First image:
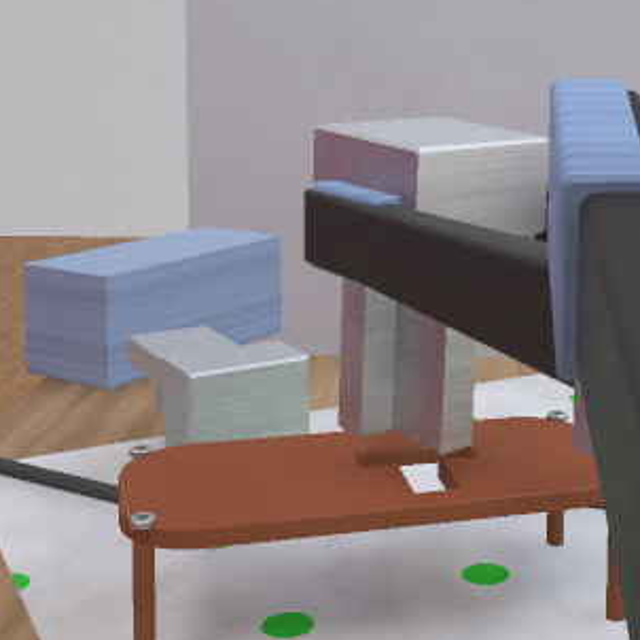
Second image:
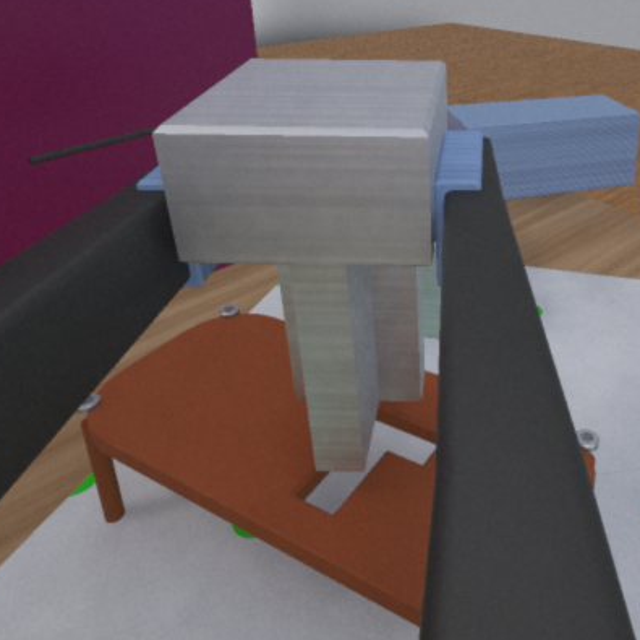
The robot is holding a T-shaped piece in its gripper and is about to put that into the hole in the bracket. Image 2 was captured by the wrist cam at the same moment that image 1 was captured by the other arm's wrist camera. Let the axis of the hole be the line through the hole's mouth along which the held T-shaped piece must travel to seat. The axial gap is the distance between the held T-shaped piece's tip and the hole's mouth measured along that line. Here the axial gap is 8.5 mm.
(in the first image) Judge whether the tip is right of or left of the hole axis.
Left
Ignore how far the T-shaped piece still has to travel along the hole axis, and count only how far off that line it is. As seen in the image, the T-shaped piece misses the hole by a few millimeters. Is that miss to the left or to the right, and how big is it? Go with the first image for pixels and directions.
To the left, 1 mm
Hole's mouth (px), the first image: (422, 467)
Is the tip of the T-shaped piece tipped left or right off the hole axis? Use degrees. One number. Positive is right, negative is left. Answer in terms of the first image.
-2
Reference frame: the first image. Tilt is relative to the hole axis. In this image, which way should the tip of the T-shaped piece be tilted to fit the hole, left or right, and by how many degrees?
Right, 2 degrees
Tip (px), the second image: (354, 419)
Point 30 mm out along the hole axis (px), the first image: (423, 354)
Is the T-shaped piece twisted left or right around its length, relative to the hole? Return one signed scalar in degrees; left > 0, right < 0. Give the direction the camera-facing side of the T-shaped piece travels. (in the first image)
-26
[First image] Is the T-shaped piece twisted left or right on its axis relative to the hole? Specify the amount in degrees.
Right, 26 degrees
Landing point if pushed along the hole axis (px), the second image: (356, 448)
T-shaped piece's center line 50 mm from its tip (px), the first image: (426, 246)
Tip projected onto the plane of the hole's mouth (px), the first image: (418, 466)
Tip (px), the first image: (418, 434)
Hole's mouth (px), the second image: (356, 453)
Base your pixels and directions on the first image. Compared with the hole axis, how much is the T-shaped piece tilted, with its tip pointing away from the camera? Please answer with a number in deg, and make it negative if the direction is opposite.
3
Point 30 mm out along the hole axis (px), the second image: (348, 345)
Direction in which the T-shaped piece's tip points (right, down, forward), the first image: [-0.05, 0.99, 0.15]
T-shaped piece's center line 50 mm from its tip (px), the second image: (336, 231)
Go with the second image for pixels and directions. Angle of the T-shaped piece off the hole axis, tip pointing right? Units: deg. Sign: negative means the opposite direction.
1
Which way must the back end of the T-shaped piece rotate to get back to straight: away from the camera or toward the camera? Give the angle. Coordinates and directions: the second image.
Away from the camera, 3°
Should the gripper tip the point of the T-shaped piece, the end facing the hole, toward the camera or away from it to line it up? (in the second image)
Toward the camera
